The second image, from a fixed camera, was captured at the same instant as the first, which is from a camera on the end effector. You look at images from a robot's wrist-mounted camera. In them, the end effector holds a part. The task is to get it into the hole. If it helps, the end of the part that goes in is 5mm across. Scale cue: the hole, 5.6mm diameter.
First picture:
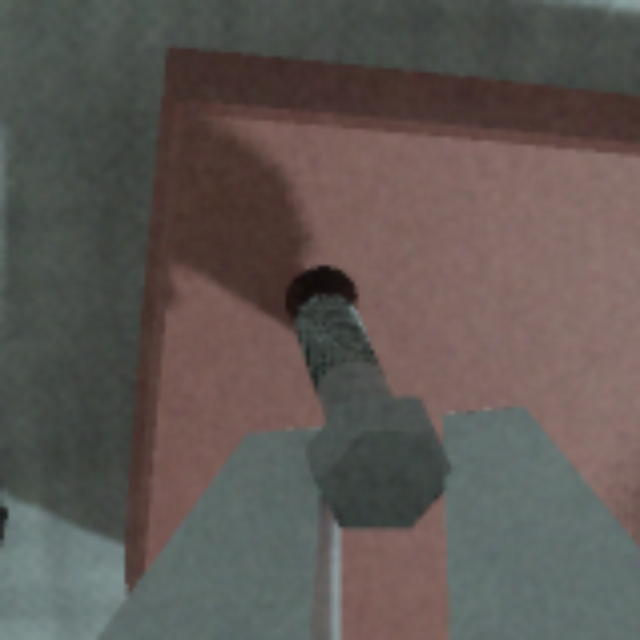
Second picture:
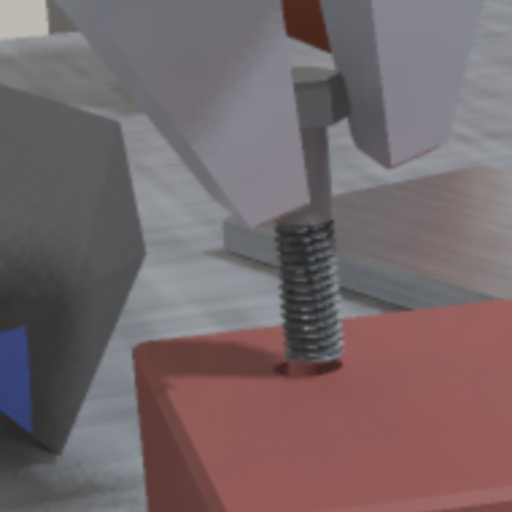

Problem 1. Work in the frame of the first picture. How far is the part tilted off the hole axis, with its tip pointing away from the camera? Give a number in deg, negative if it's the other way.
0
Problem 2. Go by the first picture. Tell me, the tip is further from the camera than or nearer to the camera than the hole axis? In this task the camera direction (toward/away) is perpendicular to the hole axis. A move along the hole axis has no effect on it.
further
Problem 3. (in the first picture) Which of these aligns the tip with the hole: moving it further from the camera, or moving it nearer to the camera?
nearer
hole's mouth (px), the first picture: (321, 300)
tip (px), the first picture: (326, 322)
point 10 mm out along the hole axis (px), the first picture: (343, 356)
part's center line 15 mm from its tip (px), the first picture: (361, 415)
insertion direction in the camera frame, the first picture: [-0.18, -0.32, 0.93]
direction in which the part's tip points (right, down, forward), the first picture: [-0.18, -0.32, 0.93]
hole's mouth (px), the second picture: (308, 367)
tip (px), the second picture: (314, 355)
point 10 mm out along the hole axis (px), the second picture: (298, 248)
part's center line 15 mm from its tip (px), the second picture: (300, 176)
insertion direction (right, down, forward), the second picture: [0.04, 0.96, 0.29]
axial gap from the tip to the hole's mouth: 1.3 mm
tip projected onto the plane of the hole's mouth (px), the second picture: (315, 370)
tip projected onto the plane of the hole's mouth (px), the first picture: (323, 315)
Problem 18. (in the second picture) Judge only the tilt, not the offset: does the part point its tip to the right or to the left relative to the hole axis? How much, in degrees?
0°
